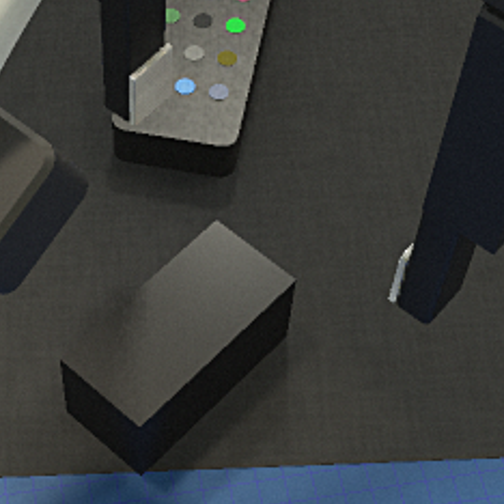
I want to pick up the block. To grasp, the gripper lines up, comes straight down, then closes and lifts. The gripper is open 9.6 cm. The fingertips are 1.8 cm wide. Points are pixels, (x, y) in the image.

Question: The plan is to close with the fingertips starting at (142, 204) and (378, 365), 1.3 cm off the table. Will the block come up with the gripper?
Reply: Yes.
